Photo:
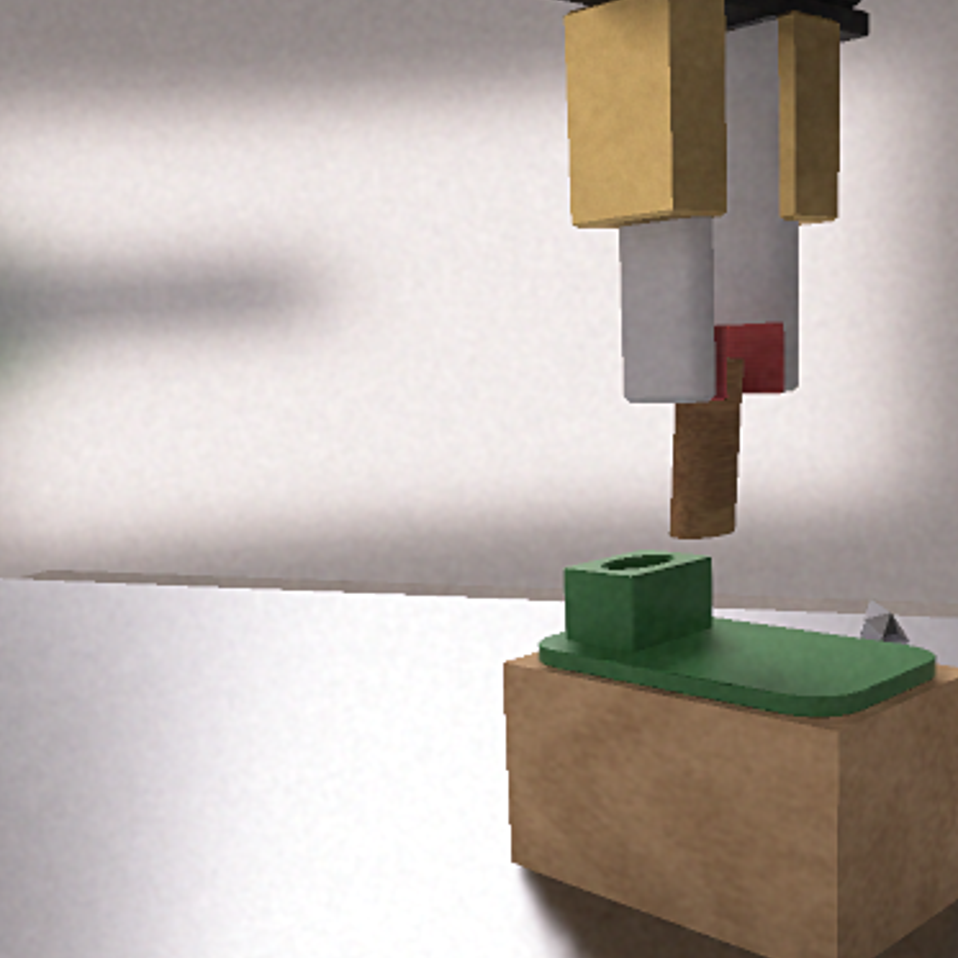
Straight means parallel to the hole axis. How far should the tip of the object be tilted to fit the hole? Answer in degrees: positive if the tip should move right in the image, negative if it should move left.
+3°
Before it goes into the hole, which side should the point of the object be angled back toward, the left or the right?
It should be angled back toward the right.
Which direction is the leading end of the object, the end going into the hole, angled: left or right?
left
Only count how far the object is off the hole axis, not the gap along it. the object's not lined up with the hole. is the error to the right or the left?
to the right
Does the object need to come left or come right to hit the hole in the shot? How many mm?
Left, 16 mm
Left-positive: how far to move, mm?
16 mm
